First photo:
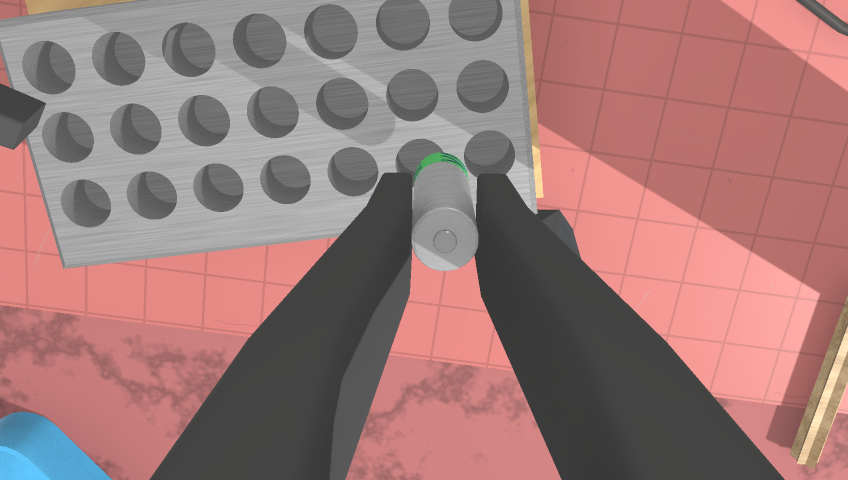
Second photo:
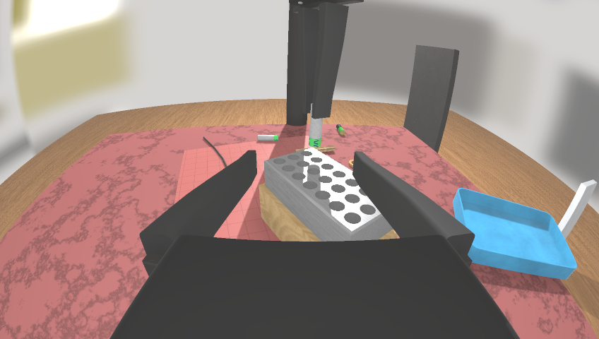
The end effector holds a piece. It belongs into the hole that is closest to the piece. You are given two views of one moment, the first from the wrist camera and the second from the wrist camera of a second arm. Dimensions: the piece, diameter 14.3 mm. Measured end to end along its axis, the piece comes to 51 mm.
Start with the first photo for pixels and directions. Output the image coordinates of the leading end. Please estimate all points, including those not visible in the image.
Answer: (441, 178)
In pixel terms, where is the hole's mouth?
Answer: (420, 163)
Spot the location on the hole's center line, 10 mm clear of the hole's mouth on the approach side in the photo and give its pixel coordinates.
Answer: (420, 172)
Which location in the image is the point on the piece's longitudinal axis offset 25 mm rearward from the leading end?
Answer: (442, 205)
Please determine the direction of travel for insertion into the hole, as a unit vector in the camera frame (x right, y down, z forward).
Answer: [0.00, -0.33, 0.94]
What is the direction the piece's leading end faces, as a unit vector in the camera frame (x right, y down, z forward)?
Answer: [0.00, -0.33, 0.94]
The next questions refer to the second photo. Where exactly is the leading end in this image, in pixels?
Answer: (314, 145)
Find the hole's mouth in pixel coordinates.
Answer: (316, 159)
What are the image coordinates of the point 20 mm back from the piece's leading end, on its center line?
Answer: (315, 129)
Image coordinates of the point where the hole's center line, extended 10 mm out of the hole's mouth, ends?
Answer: (317, 152)
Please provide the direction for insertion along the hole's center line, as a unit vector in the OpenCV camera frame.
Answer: [-0.03, 0.87, 0.50]
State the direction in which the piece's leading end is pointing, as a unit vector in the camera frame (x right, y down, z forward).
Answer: [-0.03, 0.87, 0.50]
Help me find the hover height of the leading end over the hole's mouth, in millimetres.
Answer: 17.1
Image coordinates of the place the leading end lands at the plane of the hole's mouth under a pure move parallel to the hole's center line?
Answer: (313, 157)
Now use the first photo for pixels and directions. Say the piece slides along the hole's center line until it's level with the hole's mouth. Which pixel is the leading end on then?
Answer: (440, 162)
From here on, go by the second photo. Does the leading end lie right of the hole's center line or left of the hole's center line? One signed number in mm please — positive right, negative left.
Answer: -3.4
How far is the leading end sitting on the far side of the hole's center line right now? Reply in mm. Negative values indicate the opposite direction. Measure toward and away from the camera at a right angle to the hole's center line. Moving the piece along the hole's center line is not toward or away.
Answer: 4.5
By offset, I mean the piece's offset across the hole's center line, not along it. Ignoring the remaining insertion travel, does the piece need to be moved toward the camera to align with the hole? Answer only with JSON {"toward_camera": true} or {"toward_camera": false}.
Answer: {"toward_camera": true}
